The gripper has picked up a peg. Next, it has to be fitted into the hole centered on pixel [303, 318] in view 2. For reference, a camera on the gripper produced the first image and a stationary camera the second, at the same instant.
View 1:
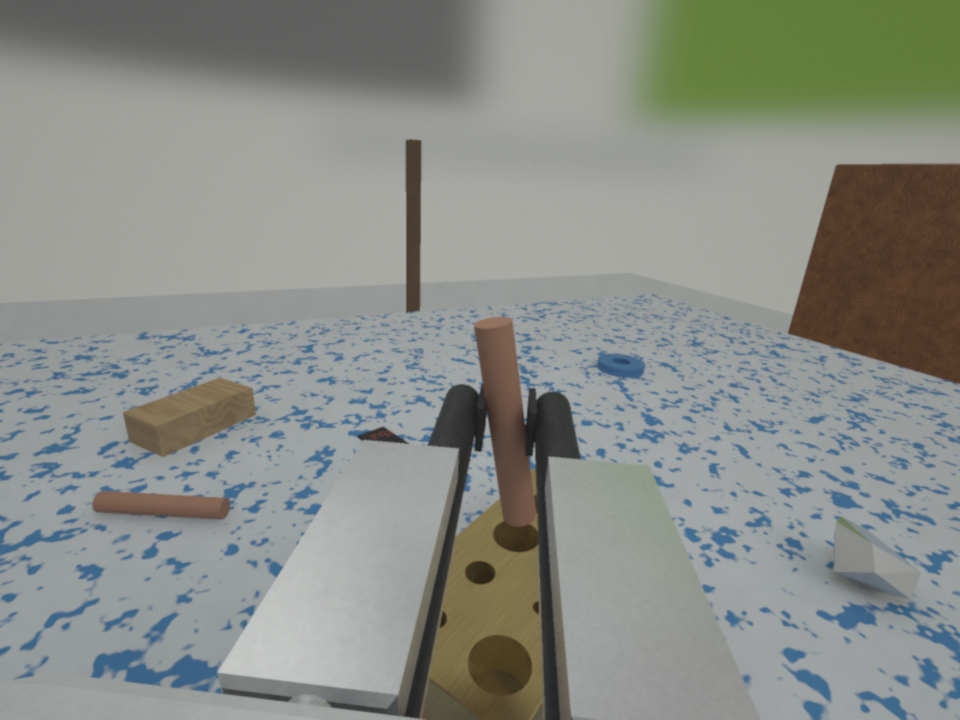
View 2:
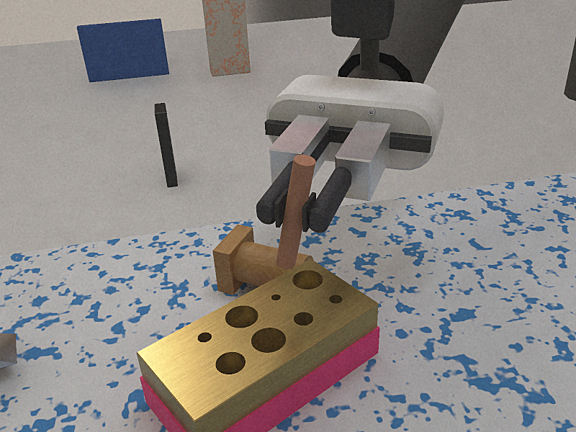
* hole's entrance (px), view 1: x=480, y=572
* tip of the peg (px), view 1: x=519, y=515
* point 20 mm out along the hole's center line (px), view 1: x=483, y=528
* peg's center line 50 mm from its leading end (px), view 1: x=500, y=376
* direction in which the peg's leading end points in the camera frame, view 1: [0.14, 0.93, 0.34]
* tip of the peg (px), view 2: x=285, y=262
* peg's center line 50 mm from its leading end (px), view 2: x=299, y=188
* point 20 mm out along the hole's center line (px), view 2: x=302, y=291
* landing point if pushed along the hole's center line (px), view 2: x=288, y=306
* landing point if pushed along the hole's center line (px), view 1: x=512, y=590
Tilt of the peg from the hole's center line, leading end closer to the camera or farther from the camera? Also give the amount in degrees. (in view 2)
farther, 3°
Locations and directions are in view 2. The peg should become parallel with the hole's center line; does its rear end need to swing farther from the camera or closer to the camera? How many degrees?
farther, 3°
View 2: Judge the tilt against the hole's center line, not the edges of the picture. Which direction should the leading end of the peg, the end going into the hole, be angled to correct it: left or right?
right
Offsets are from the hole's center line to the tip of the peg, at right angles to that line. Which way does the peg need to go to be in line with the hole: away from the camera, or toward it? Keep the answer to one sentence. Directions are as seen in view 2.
It needs to go toward the camera.
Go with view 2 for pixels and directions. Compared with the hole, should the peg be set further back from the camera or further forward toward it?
Further forward
